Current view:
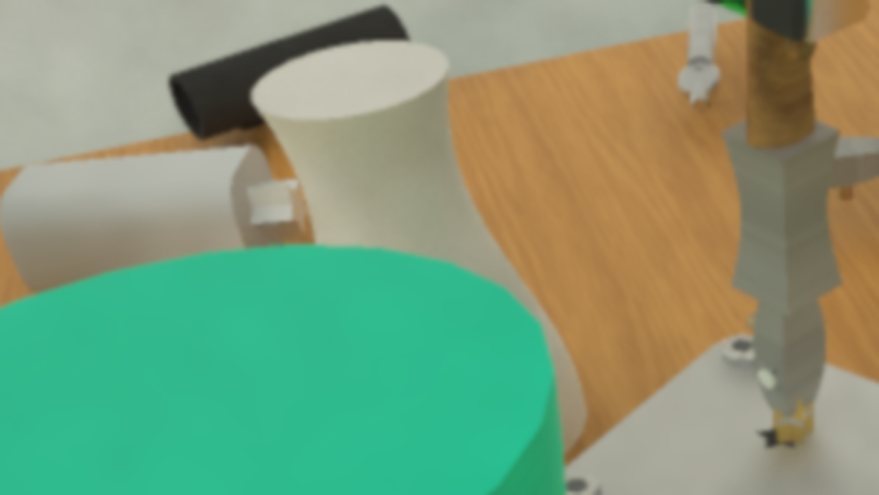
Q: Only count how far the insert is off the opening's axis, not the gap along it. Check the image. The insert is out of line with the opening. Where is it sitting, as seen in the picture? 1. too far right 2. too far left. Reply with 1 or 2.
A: 1
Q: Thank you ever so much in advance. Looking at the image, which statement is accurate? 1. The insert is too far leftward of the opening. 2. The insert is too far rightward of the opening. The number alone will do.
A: 2
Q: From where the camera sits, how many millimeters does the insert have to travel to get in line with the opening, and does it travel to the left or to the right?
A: 2.1 mm, to the left
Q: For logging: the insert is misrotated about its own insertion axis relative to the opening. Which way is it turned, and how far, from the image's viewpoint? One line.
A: clockwise 10.1 degrees
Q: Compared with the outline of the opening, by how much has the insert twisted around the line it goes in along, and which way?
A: Clockwise, 10.1°.
